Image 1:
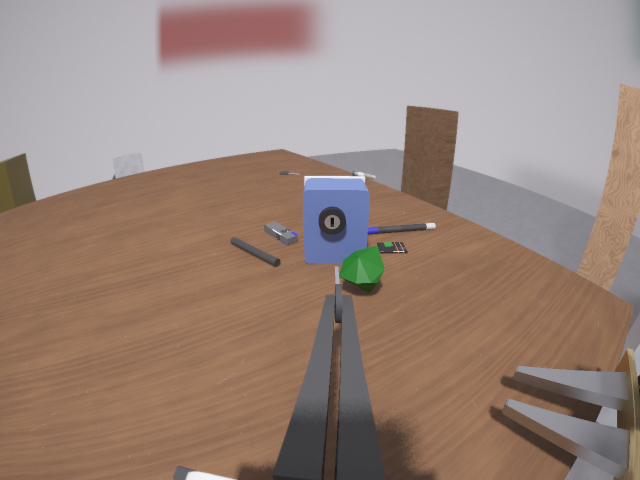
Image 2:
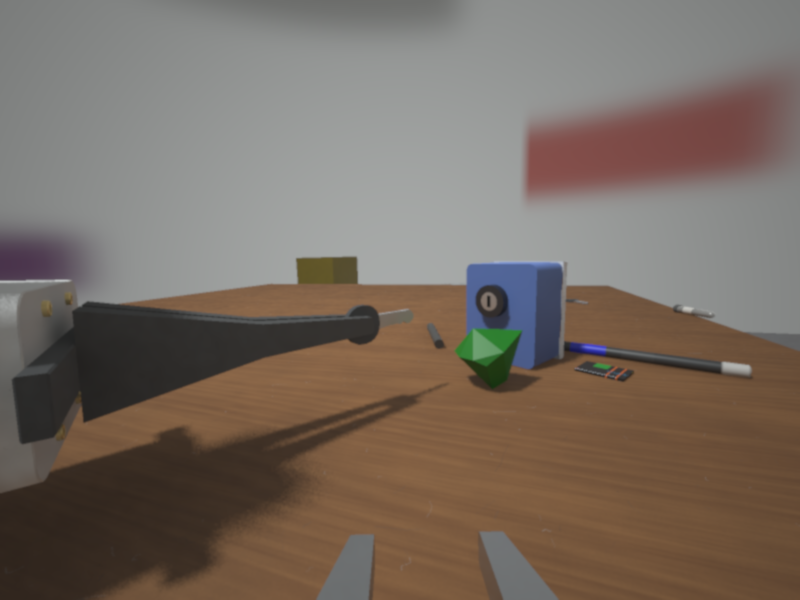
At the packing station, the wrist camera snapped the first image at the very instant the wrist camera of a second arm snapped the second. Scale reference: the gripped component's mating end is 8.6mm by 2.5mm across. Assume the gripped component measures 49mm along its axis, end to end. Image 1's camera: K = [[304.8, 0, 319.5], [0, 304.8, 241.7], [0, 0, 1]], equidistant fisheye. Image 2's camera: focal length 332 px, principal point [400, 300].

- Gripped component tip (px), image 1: [336, 269]
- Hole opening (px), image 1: [332, 222]
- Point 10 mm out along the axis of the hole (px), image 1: [332, 226]
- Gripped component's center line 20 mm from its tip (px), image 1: [337, 286]
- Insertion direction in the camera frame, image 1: [0.01, -0.46, 0.89]
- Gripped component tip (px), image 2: [412, 315]
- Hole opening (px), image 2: [488, 301]
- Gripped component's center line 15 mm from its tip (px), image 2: [394, 318]
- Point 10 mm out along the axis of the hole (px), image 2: [481, 302]
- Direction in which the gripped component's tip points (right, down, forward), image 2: [0.76, -0.10, 0.64]
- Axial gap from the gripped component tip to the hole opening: 83.8 mm
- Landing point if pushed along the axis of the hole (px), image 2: [489, 301]
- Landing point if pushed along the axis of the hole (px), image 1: [332, 222]

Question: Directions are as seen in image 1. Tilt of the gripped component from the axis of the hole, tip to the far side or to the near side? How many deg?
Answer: 0°
